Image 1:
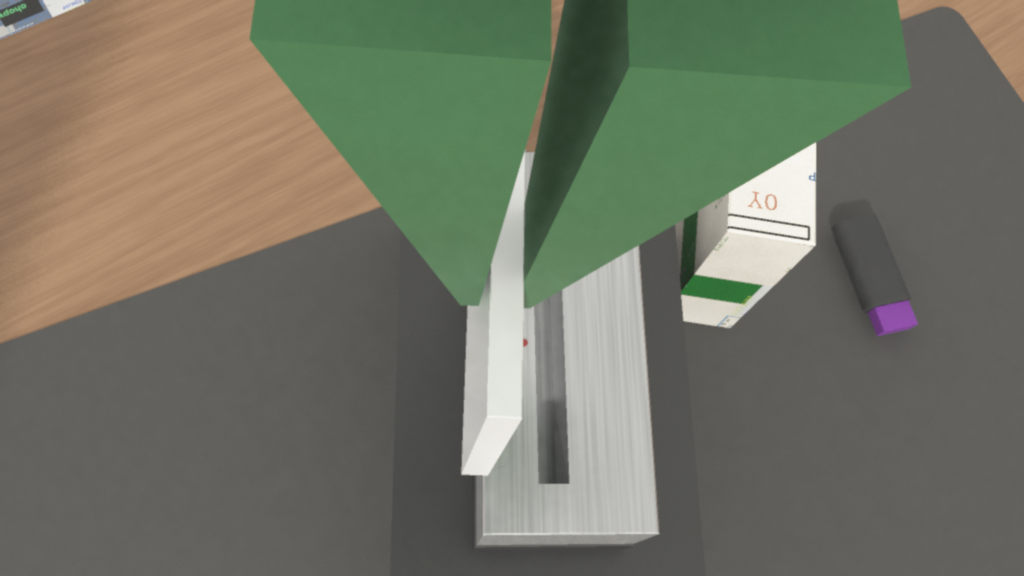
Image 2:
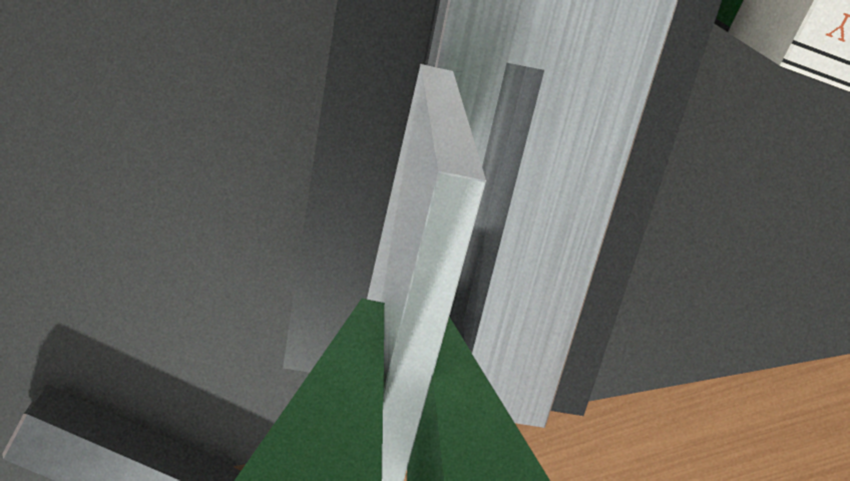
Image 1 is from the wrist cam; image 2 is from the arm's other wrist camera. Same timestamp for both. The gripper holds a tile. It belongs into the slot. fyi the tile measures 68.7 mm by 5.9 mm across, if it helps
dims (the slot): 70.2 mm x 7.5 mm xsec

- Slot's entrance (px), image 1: [549, 343]
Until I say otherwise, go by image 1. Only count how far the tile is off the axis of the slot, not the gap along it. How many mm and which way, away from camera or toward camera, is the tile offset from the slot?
6.0 mm toward the camera.
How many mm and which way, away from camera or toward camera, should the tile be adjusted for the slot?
6.0 mm away from the camera.
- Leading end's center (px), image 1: [479, 330]
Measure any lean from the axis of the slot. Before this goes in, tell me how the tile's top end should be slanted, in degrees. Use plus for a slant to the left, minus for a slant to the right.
+2°
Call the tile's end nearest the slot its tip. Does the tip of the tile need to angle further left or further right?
Further right
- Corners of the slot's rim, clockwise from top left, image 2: [506, 62], [544, 69], [467, 373], [434, 367]
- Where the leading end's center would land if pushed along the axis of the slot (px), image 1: [476, 343]
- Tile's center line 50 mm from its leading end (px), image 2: [400, 382]
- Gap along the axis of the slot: 10.5 mm
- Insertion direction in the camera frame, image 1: [-0.09, 0.35, 0.93]
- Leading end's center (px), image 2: [396, 238]
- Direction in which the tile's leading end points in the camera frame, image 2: [-0.04, -0.41, 0.91]
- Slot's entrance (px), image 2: [485, 230]
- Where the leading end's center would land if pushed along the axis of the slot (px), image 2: [397, 216]
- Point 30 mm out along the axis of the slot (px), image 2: [496, 300]
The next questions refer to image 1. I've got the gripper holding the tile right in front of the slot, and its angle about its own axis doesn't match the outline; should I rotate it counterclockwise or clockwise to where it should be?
Rotate it 2° counterclockwise.
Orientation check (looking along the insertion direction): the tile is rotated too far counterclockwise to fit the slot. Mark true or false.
False
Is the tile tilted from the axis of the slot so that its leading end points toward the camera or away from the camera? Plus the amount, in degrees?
Toward, 1°
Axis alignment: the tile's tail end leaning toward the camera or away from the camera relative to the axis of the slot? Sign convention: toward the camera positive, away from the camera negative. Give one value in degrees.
-1
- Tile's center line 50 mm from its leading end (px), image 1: [504, 246]
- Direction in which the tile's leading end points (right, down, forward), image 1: [-0.13, 0.36, 0.92]
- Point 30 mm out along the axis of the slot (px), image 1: [567, 303]
